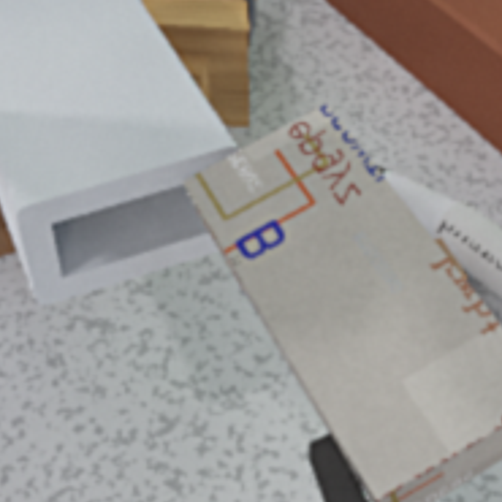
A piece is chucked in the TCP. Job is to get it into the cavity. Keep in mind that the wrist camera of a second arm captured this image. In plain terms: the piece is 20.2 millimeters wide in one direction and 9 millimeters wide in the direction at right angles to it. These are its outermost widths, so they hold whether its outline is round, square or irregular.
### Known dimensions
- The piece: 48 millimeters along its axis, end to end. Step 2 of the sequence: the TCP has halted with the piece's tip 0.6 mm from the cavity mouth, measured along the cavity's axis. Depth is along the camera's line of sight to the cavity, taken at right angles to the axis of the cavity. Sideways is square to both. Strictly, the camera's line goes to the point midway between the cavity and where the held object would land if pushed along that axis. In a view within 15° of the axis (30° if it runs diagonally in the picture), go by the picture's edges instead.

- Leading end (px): (263, 164)
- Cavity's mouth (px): (135, 227)
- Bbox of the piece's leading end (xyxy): [182, 103, 338, 223]
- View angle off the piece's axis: 50°
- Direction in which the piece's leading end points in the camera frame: [-0.43, -0.63, 0.65]
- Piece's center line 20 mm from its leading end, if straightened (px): (335, 269)
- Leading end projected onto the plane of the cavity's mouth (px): (261, 161)

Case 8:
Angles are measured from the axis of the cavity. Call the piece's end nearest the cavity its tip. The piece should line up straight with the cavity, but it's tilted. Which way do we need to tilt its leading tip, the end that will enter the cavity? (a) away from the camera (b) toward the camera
a

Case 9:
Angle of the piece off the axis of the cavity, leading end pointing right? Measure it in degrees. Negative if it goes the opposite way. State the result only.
0

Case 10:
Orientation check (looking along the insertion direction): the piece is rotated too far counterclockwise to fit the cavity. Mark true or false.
True

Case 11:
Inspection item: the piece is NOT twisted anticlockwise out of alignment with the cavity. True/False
False

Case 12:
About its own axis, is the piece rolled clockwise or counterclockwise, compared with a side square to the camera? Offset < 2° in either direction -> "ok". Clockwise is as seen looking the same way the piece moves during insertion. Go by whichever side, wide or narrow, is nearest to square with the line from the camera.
Clockwise

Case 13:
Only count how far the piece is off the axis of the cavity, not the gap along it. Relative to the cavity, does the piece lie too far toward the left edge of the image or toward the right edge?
It lies too far toward the right edge.
